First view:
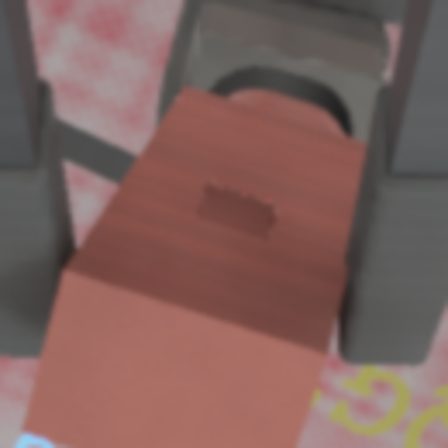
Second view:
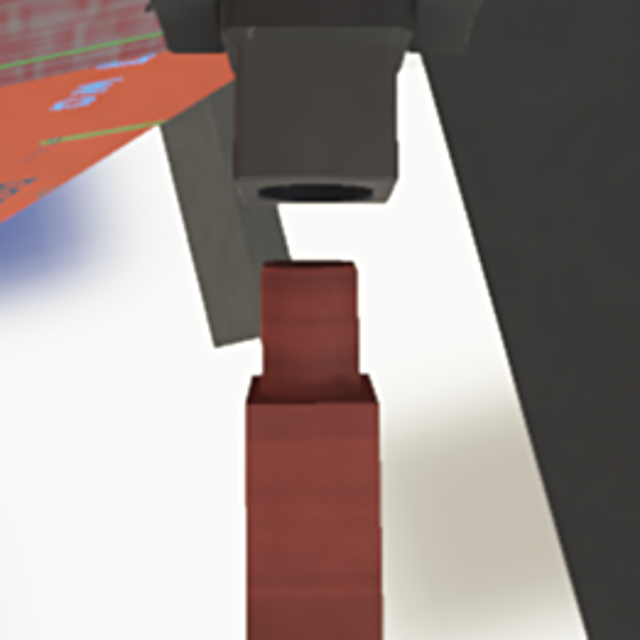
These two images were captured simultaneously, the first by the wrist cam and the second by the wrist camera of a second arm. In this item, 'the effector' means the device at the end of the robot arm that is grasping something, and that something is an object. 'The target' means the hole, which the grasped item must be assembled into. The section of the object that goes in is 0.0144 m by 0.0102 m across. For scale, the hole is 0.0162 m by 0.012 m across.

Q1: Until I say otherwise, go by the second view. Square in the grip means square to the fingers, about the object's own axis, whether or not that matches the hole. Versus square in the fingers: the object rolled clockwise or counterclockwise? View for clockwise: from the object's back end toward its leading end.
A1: Clockwise
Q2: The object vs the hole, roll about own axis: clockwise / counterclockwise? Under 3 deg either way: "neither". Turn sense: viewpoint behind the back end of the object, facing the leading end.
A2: neither
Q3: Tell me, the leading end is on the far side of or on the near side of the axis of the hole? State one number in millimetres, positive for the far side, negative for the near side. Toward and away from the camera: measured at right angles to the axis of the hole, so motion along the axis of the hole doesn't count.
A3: 0
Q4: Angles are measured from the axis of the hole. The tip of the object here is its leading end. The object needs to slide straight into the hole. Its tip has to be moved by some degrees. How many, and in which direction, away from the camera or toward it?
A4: 8 degrees, away from the camera.
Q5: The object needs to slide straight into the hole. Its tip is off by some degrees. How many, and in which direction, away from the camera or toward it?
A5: 8 degrees, toward the camera.
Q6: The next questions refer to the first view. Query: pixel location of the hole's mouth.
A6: (275, 128)
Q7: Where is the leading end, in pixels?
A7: (277, 142)
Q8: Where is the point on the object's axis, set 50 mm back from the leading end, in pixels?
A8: (201, 321)
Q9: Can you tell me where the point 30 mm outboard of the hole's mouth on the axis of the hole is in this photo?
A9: (283, 226)
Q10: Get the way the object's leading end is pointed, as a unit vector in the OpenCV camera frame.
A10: [0.16, -0.38, 0.91]
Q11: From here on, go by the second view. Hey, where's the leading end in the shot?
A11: (309, 263)
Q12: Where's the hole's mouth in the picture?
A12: (316, 194)
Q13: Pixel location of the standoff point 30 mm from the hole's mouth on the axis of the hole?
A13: (316, 492)
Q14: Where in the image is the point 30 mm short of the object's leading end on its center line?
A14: (313, 559)
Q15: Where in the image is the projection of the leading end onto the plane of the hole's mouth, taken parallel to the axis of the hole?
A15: (309, 194)
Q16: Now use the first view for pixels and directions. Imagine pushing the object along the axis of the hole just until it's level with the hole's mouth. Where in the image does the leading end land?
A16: (275, 121)
